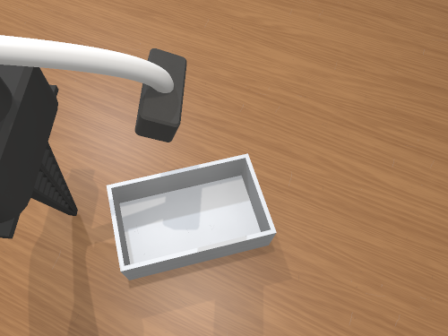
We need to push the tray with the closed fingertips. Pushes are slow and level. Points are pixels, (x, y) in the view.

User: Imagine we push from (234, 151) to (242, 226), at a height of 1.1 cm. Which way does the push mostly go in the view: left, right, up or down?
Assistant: down

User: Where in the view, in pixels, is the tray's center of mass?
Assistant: (189, 218)

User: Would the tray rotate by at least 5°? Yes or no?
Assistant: Yes
